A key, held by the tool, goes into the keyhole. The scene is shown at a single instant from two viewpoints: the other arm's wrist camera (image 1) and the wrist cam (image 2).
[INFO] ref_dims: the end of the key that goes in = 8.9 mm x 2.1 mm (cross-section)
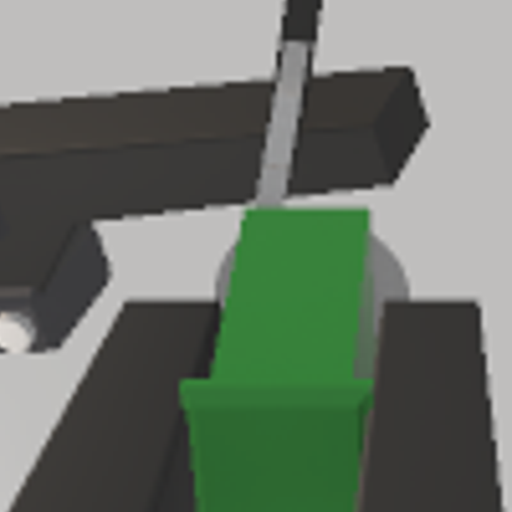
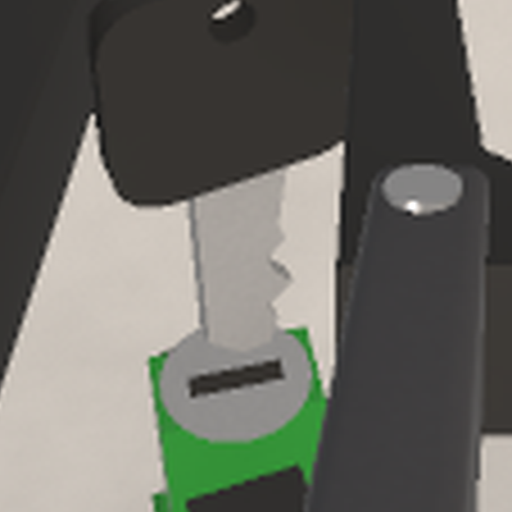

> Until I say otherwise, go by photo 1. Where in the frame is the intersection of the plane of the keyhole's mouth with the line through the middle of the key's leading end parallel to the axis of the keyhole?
(255, 283)

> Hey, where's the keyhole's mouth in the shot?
(312, 299)

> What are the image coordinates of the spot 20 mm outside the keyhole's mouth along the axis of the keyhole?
(329, 172)

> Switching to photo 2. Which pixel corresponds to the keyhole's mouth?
(235, 378)

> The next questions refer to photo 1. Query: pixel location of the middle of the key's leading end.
(268, 211)

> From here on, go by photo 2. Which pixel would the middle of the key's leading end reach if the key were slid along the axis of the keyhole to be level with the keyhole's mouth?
(257, 410)

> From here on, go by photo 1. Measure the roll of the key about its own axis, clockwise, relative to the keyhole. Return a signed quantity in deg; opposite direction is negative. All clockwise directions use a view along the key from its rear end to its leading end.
-11

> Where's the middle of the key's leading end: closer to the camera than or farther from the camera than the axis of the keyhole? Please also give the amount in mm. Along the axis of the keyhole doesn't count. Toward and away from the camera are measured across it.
Closer, 1 mm

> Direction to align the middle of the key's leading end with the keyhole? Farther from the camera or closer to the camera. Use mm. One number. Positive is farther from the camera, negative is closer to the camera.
1

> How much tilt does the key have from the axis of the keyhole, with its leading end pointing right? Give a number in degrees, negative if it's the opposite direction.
0

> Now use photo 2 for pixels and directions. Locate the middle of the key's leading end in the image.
(252, 338)

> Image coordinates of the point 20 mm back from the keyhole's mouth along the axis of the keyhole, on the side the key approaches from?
(223, 242)

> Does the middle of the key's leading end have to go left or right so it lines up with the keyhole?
Left
